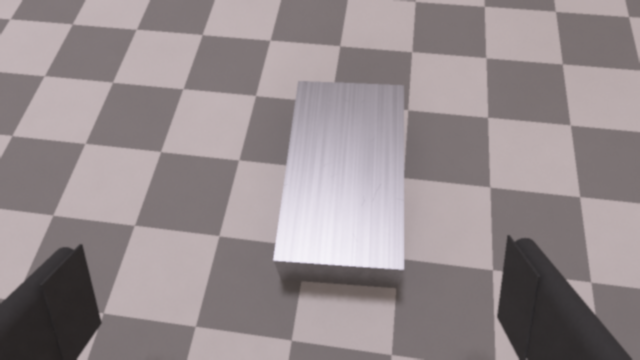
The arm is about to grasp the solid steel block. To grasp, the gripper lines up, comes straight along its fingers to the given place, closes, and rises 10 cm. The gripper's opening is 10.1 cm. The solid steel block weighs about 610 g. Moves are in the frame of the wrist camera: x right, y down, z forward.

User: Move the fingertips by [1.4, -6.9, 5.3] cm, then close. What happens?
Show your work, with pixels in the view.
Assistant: Open fingertips: [202, 62] and [484, 54]
Their height above the table: 4.7 cm
Way in: clear.
Between the pads: nothing. They close 2.0 cm to the side of it.
Answer: The fingers miss it, and close on air.
